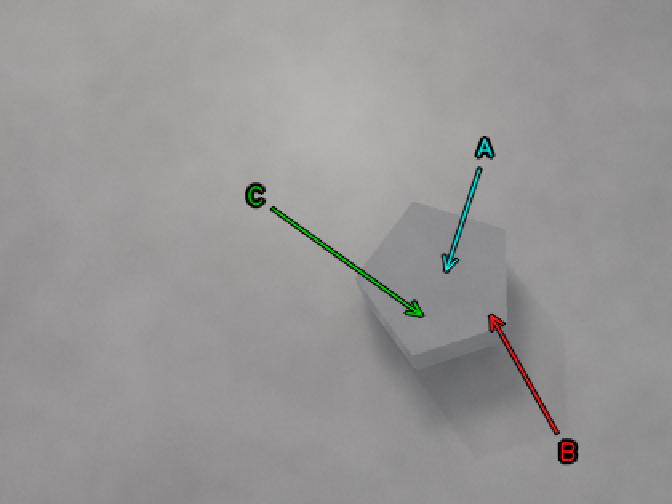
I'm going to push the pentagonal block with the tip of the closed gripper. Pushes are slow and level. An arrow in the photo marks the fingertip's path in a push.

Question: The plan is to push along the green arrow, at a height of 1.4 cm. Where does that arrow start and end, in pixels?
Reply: From (272, 209) to (420, 314)

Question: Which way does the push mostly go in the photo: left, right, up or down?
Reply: right

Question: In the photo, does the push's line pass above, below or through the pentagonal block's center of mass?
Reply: Below it

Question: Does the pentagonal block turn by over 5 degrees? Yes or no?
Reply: Yes
